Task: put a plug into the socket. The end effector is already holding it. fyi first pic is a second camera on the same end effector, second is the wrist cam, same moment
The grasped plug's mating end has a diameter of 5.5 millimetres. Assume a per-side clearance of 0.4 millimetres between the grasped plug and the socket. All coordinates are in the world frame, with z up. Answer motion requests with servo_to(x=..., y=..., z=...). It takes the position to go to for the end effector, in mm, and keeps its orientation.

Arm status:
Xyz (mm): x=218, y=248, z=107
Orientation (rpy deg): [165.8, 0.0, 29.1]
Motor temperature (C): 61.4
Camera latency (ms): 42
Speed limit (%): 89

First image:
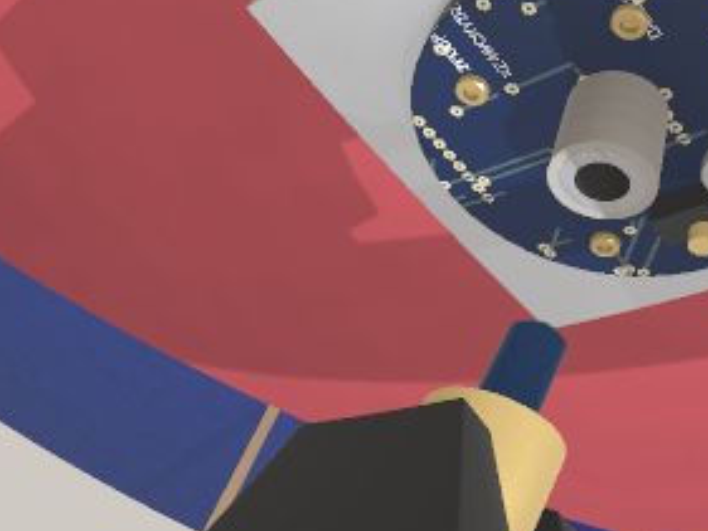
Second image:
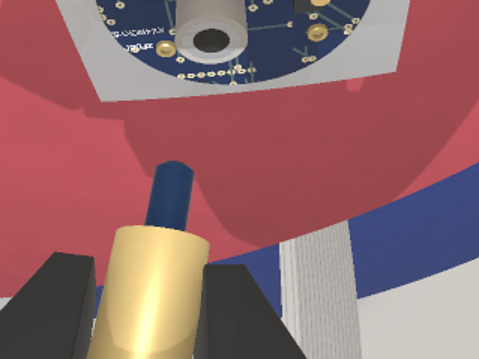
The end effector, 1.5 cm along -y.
servo_to(x=218, y=233, z=107)
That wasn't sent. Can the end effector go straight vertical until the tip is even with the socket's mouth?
servo_to(x=218, y=248, z=83)
